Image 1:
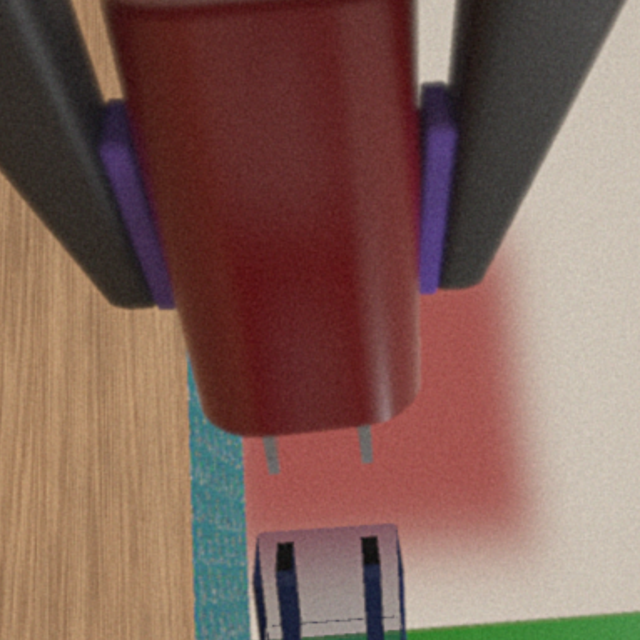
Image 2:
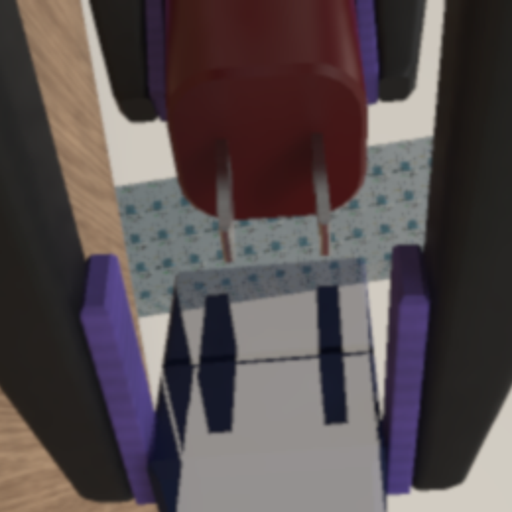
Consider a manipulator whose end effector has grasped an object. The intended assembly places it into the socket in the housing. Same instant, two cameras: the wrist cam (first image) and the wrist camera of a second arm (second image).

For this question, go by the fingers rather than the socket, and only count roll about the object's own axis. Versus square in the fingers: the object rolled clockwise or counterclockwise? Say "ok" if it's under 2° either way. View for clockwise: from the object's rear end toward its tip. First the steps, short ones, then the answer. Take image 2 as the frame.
Across its tip, its midline runs from (221, 247) to (331, 240)
Square in the fingers, that would run from (221, 249) to (331, 238)
So it's rolled about 3° counterclockwise
Answer: Counterclockwise
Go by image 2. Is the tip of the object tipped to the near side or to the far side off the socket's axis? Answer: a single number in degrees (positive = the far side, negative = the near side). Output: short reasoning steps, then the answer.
Tip at (276, 243)
30 mm back along its center line: (265, 81)
If it were straight, that would be at (278, 144)
The difference has a component of 66.8 px to the near side
At about 7.13 px/mm, that's 66.8 / 7.13 = 9.4 mm
Its rear end leans asin(9.4 / 30) = 18° that way, so its tip points to the far side
Answer: 18
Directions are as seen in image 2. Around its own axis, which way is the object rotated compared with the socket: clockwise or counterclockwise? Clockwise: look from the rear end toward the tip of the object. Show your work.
Across its tip, its midline runs from (221, 247) to (331, 240)
Matched to the socket, that would run from (221, 249) to (331, 238)
So it's rolled about 2° counterclockwise
Answer: Counterclockwise
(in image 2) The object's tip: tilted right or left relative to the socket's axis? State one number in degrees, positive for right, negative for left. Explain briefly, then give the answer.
Tip at (276, 243)
30 mm back along its center line: (265, 81)
If it were straight, that would be at (278, 144)
The difference has a component of 13.0 px left
At about 6.88 px/mm, that's 13.0 / 6.88 = 1.9 mm
Its rear end leans asin(1.9 / 30) = 4° that way, so its tip points right
Answer: 4
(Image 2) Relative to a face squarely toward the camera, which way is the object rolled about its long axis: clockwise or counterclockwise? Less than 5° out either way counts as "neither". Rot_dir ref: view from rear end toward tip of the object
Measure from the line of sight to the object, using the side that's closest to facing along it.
neither
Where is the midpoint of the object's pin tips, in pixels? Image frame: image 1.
(319, 453)
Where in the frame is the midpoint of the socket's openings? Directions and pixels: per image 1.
(327, 553)
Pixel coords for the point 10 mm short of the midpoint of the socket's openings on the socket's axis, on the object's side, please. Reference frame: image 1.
(323, 495)
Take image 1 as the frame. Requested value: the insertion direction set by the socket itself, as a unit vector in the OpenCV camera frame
[0.05, 0.92, 0.39]
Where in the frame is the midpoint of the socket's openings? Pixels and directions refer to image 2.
(275, 318)
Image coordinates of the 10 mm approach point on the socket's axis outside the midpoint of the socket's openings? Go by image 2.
(276, 273)
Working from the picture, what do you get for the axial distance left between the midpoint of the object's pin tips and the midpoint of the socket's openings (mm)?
16.9 mm
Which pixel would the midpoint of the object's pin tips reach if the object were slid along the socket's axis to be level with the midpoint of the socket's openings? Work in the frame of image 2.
(275, 315)
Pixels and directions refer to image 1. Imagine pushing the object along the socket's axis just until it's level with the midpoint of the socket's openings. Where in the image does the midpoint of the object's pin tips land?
(327, 554)
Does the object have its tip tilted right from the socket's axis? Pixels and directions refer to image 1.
Yes
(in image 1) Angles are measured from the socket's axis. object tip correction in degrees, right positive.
-2
